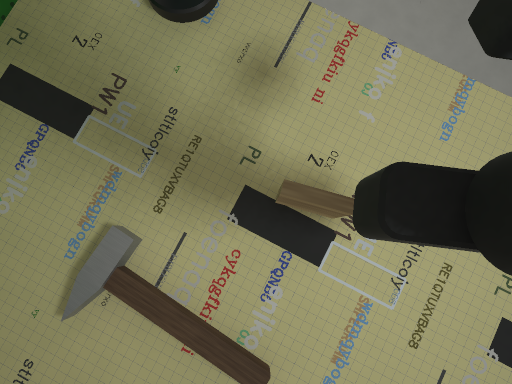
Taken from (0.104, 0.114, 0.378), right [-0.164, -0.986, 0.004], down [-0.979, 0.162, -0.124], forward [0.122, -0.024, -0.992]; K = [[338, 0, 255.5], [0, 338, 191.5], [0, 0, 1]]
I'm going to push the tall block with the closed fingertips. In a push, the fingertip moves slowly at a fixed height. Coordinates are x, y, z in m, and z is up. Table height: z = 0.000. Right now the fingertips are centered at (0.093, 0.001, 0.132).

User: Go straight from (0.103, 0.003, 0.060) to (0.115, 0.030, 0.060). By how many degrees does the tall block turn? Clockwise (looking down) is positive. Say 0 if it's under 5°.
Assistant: 0
